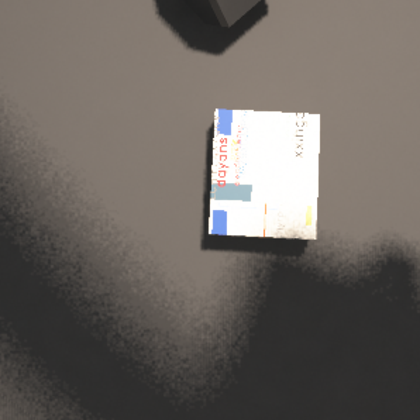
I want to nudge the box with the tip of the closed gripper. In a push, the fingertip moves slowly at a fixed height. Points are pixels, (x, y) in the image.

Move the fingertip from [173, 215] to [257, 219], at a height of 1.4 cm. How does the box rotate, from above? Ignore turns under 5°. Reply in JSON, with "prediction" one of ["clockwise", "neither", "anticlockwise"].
{"prediction": "anticlockwise"}
